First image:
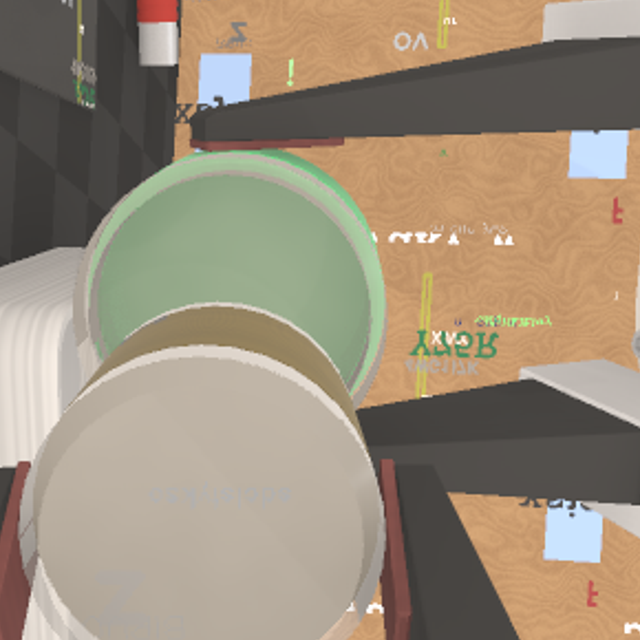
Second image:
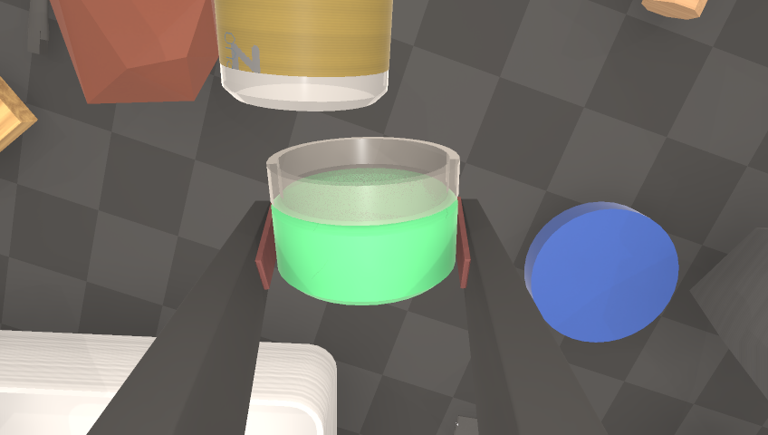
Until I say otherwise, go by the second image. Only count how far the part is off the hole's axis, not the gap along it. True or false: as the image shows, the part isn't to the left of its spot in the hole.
False
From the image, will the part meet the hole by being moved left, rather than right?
No
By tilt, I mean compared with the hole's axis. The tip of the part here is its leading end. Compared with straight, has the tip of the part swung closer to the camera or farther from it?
farther
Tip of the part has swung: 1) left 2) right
1
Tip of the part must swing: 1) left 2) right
2
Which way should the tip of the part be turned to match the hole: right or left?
Right
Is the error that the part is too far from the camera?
Yes
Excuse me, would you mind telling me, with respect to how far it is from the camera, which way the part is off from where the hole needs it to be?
Too far from the camera
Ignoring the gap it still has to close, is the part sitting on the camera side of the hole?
No
